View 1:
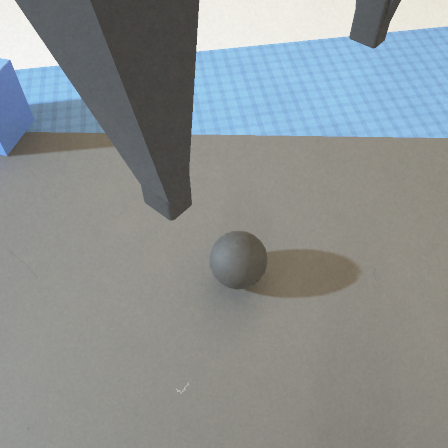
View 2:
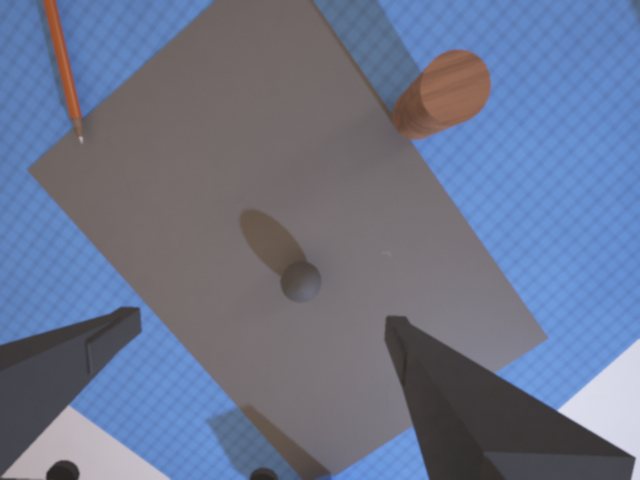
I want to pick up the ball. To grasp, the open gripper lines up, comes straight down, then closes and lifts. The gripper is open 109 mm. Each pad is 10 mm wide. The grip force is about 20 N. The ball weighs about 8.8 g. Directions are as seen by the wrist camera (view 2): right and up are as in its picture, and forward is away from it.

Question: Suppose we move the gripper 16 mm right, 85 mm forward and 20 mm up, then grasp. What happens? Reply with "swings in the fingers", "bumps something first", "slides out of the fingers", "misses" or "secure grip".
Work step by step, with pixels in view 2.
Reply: Open fingertips: [227, 262] and [384, 267]
Their height above the table: 25 mm
Way in: clear.
The fingers overlap it by 2 mm from their tips.
They meet a corner or a slope.
That's too steep for friction to hold.
Answer: slides out of the fingers
